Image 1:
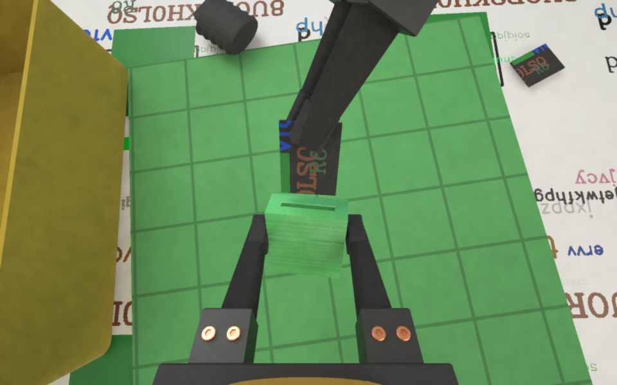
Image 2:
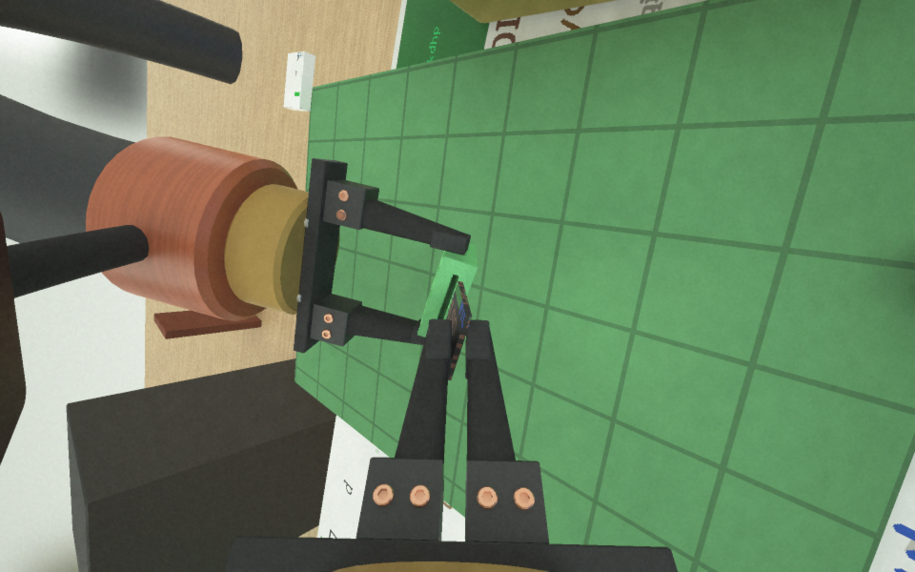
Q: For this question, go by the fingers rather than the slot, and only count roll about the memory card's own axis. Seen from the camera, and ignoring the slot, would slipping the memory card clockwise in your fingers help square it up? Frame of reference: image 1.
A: No
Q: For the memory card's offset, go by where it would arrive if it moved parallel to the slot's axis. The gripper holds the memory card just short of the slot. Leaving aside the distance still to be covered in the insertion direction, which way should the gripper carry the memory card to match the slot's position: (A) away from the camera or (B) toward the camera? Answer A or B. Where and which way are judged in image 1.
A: B
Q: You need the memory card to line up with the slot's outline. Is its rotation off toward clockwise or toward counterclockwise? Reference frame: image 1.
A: It's off toward counterclockwise.
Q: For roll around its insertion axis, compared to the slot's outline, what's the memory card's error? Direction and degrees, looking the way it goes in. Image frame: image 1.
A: Counterclockwise 2.9°
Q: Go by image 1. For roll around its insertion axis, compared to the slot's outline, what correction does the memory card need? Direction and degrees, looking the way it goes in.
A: Clockwise 2.9°
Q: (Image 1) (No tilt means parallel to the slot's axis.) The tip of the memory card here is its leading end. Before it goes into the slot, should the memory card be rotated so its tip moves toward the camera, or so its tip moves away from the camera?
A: It should be rotated so its tip moves away from the camera.
